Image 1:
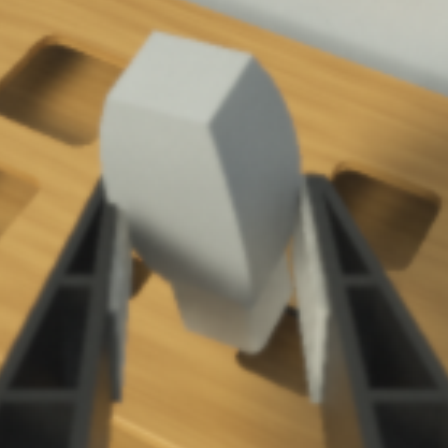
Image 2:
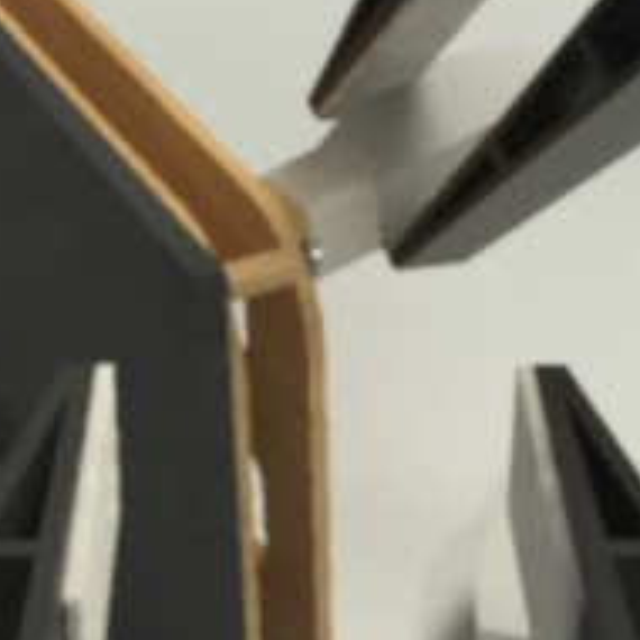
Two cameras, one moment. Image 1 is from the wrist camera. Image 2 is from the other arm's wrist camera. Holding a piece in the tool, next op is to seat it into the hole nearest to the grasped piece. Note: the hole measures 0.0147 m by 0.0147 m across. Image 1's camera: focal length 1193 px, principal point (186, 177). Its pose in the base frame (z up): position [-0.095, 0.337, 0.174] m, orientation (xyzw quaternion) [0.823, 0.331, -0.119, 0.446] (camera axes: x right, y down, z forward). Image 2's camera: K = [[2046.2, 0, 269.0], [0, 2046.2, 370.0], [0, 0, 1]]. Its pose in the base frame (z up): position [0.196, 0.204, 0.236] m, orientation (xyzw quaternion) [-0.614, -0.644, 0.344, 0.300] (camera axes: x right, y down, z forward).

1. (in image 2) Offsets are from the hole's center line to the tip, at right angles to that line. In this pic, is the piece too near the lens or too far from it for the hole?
Too far

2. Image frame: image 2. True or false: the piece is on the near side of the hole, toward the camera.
False

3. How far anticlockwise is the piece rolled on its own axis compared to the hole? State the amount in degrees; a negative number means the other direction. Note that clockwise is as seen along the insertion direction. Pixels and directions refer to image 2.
1

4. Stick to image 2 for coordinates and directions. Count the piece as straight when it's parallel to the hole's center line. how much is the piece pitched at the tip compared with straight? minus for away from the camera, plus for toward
+4°

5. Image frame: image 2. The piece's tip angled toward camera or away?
toward

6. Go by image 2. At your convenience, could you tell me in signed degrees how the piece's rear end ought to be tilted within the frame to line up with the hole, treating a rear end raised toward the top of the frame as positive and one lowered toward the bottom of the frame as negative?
-9°

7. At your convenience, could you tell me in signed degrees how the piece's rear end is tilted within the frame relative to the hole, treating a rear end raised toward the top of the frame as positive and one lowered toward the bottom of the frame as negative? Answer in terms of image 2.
+9°

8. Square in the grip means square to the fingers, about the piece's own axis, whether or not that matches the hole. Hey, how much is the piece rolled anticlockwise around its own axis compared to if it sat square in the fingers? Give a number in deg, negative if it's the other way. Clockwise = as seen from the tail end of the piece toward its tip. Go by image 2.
-28

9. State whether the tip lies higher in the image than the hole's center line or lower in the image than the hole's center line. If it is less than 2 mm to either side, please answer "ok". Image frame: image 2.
Higher

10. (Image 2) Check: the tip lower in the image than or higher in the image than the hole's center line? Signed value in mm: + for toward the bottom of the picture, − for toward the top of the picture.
-8.3
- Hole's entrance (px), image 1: (291, 347)
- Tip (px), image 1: (238, 308)
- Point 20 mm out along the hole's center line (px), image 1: (300, 273)
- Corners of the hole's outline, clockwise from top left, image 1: (271, 297), (352, 333), (313, 402), (230, 362)
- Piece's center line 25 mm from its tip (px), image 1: (212, 207)
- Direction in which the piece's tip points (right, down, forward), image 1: [0.17, 0.64, 0.75]
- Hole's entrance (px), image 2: (239, 303)
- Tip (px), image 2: (286, 229)
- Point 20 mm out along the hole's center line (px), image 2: (363, 265)
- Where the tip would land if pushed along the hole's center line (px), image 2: (215, 250)
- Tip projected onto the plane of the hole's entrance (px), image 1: (236, 349)
